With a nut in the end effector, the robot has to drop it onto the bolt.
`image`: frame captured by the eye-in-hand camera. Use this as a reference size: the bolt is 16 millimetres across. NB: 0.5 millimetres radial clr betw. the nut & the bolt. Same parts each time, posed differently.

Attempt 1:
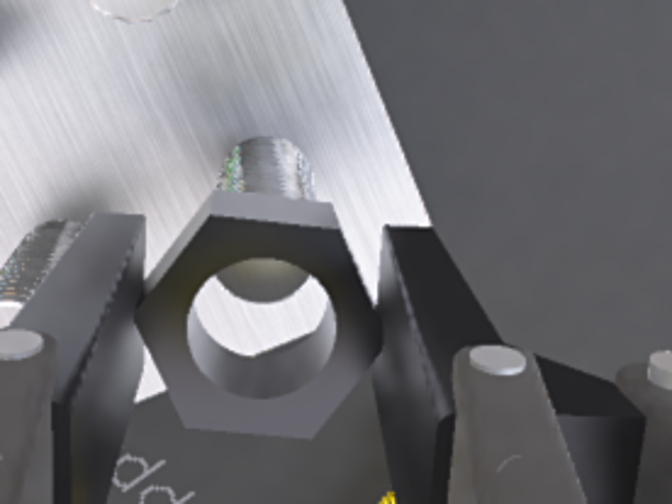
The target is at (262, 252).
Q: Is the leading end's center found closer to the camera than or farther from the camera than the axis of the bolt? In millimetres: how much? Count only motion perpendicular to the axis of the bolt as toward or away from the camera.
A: 2.2 mm farther

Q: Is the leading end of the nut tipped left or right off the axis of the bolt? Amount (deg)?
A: 1 deg left

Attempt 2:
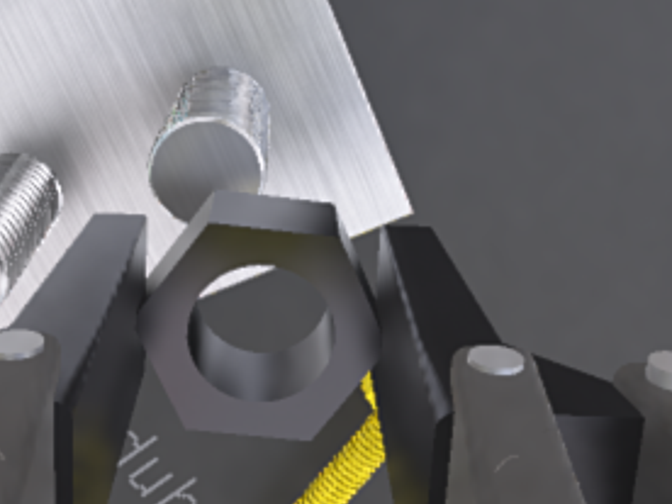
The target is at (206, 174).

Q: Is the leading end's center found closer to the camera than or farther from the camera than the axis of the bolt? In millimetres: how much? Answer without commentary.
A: 11.5 mm farther

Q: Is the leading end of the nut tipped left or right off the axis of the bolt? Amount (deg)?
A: 0 deg

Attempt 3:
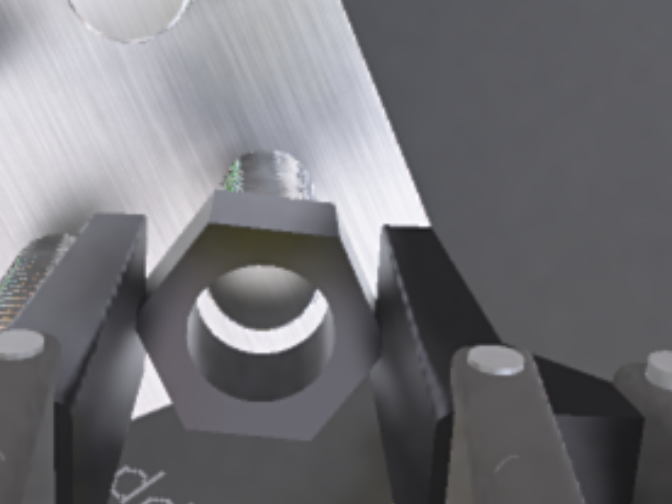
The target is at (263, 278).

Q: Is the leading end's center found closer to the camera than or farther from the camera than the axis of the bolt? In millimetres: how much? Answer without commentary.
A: 0.2 mm closer

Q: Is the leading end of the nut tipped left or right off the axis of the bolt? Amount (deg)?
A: 0 deg

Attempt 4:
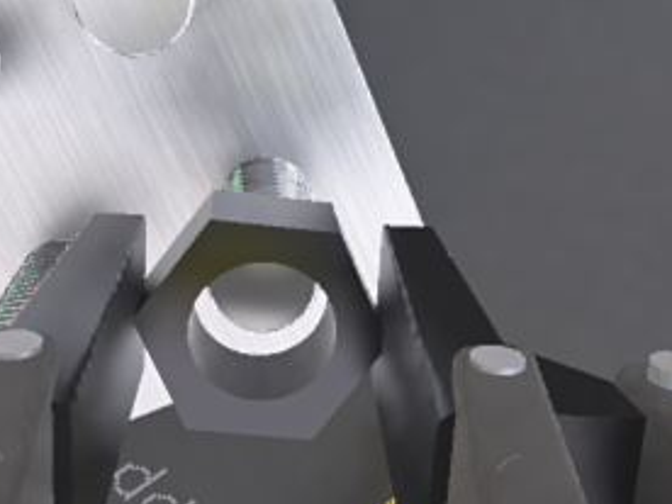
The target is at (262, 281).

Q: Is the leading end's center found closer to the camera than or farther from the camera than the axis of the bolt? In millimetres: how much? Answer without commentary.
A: 2.6 mm closer

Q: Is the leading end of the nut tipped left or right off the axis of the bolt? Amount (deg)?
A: 2 deg left

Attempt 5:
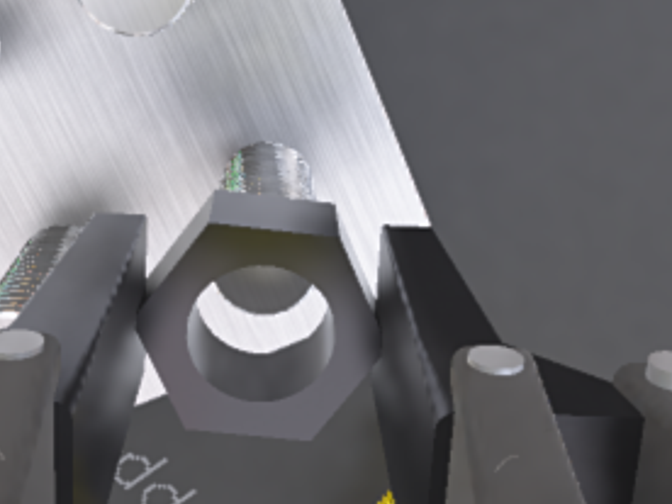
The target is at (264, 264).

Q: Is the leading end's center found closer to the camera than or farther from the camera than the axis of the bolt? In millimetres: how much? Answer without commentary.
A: 0.0 mm

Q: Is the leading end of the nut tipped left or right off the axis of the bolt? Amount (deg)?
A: 0 deg
